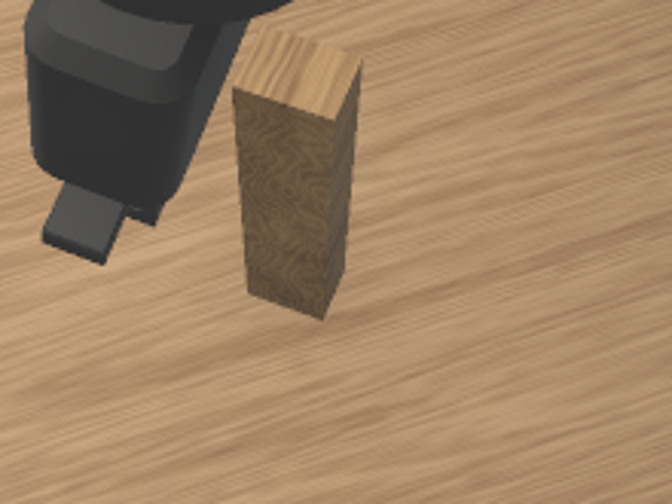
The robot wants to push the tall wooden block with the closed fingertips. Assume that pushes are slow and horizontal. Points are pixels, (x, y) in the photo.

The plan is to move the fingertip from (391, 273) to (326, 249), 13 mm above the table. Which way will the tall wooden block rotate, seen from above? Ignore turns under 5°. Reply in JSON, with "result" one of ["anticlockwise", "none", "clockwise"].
{"result": "anticlockwise"}
